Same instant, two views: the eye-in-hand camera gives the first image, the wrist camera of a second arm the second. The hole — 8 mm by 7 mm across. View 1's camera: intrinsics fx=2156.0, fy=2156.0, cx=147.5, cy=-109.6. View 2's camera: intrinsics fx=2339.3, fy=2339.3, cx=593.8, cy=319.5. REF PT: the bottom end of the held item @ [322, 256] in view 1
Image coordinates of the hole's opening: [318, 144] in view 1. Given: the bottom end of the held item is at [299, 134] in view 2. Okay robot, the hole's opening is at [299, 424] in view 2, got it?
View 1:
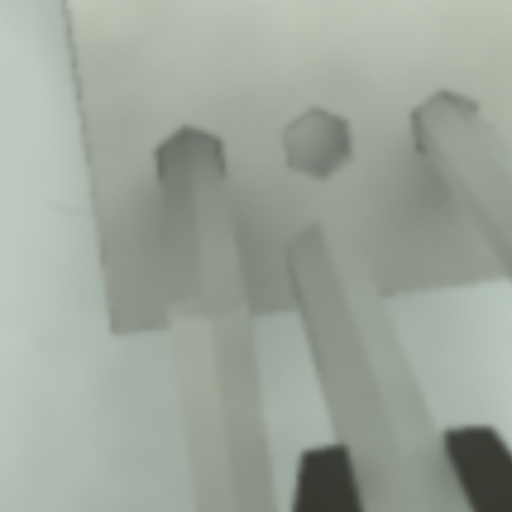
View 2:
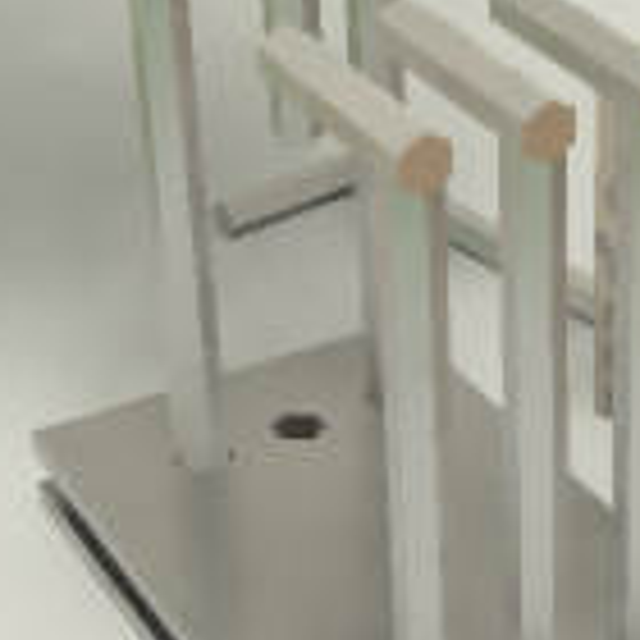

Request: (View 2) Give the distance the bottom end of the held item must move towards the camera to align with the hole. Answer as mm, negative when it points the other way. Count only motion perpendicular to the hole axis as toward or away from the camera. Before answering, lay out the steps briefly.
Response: View 2: tip at [299, 134], hole at [299, 424]
View 1: tip at [322, 256], hole at [318, 144]
Let g be the gap along the axis, d the offset away from view 2's camera, and s the offset to the right in view 2
s ≈ 2.8 mm
In view 2 it looks 38.9 mm out along the axis: 0.84 g + 0.54 d = 38.9
In view 1 it looks -3.9 mm across the axis (right is positive): -0.64 d - 0.77 s = -3.9
Solving: g = 44.6 mm, d = 2.7 mm
Answer: 2.7
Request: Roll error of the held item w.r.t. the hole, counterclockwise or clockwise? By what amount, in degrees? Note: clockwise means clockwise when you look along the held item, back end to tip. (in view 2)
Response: 0°
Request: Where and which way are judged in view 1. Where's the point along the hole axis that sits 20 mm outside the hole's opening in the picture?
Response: [334, 181]
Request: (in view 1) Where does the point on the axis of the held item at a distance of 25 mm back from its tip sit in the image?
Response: [347, 330]
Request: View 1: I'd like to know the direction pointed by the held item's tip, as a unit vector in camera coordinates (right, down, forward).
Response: [-0.01, -0.08, 1.00]
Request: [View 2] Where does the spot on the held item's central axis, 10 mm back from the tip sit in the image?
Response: [294, 66]
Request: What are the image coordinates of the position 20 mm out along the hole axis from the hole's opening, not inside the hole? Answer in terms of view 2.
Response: [290, 303]
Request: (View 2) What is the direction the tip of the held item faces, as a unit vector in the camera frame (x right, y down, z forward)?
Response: [0.00, 0.86, 0.51]
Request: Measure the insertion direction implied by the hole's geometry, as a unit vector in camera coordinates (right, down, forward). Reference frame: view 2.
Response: [0.00, 0.86, 0.51]
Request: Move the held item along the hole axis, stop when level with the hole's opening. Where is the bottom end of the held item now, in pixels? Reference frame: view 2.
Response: [317, 412]
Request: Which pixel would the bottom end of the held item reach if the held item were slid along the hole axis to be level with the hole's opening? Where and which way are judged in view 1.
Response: [289, 161]
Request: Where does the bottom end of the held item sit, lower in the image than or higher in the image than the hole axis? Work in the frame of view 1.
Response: lower
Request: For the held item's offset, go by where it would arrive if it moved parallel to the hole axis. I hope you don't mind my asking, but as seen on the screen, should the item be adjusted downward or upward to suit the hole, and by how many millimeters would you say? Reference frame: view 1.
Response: Upward, 2.0 mm
